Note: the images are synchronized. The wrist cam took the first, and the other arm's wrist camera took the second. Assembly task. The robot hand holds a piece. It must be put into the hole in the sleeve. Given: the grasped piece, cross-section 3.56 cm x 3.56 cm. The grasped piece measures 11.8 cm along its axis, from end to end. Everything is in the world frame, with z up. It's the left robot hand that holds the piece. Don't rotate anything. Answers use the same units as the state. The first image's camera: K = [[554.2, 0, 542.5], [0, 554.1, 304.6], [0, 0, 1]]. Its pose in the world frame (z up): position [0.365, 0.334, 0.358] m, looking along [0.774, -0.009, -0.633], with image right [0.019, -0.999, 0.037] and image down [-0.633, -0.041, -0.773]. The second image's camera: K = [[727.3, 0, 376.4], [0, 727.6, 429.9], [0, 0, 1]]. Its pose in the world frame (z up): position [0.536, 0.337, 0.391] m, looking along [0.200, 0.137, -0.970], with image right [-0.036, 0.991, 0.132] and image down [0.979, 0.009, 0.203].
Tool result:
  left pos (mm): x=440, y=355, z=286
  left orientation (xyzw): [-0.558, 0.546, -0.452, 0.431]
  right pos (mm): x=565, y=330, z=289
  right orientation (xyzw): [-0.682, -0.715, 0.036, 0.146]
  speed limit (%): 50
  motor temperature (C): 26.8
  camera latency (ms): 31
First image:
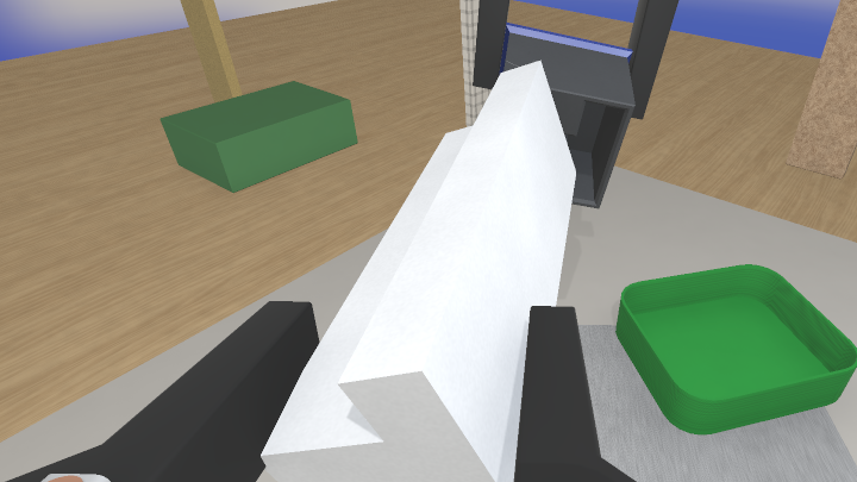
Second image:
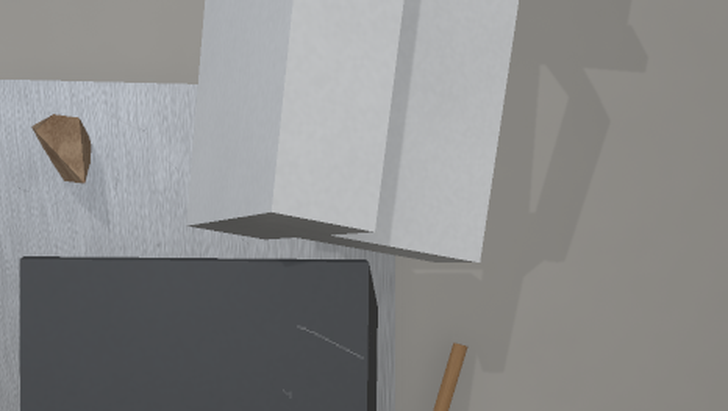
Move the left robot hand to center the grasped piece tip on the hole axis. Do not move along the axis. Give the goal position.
x=441, y=339, z=278
